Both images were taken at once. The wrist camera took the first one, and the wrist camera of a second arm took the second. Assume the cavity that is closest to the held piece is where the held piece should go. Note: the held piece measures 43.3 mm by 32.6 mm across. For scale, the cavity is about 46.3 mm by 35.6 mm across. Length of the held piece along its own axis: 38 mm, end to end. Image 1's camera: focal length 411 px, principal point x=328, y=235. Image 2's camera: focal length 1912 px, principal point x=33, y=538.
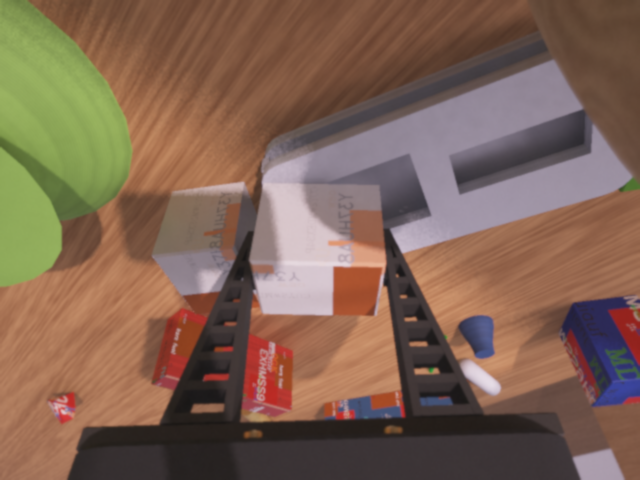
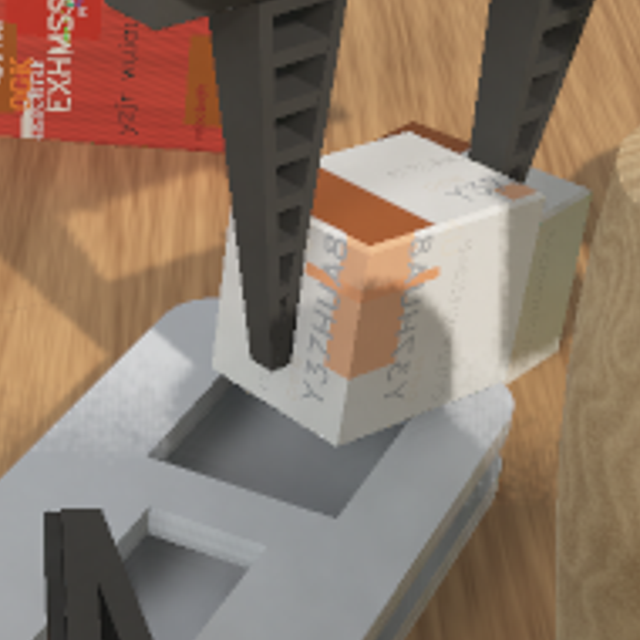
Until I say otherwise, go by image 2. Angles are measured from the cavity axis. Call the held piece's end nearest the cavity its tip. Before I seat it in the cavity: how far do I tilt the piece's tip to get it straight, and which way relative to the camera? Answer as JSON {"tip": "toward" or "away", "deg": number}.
{"tip": "away", "deg": 3}
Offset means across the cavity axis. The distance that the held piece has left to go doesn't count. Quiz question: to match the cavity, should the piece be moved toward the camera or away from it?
Toward it
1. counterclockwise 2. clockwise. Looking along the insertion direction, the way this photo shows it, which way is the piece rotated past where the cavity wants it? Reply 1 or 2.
2
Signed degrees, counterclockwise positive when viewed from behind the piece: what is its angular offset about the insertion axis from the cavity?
-24
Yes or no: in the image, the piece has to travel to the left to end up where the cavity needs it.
Yes
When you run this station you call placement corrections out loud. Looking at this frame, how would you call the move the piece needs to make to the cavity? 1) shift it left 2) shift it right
1
